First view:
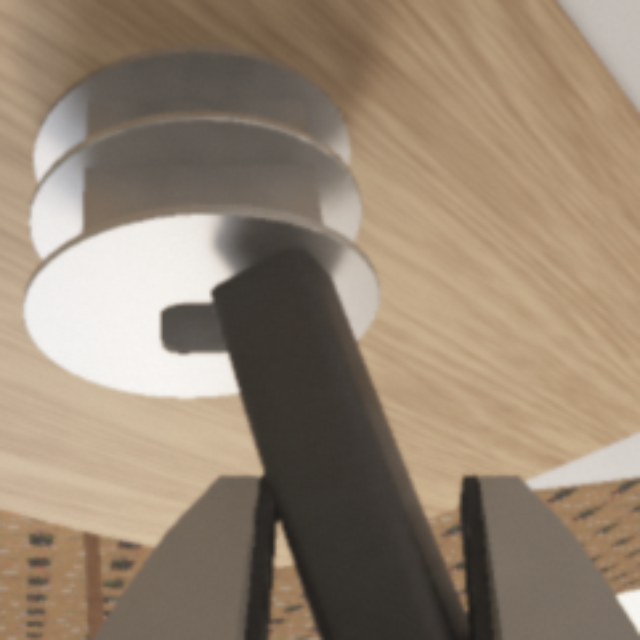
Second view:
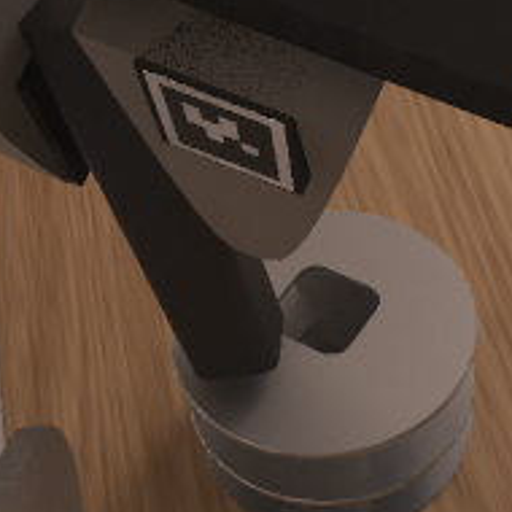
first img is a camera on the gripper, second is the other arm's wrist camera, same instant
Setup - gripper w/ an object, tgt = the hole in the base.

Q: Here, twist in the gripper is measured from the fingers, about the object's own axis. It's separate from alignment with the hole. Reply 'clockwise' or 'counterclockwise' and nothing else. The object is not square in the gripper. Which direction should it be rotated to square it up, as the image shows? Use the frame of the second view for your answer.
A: clockwise
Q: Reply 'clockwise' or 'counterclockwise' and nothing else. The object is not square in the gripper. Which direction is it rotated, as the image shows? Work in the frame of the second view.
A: counterclockwise
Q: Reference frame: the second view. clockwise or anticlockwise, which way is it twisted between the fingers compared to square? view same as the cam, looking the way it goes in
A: anticlockwise
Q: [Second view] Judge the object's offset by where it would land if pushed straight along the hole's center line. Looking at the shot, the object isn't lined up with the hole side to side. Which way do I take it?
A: Right
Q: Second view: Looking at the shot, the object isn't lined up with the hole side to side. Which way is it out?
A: Left
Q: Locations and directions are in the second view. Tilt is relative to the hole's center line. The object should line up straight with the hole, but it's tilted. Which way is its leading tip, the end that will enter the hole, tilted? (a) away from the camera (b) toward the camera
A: b
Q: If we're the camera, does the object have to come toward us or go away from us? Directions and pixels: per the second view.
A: away from us
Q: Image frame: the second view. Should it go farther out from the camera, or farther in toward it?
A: Farther out from the camera, 6.9 mm.
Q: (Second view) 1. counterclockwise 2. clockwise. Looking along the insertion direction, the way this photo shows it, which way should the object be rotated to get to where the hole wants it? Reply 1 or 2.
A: 2
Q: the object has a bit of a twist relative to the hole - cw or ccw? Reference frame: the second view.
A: ccw
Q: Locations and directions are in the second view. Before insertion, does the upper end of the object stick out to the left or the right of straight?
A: left
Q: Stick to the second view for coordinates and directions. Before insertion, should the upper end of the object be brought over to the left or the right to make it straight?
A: right
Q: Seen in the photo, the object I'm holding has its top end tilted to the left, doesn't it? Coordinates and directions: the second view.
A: Yes
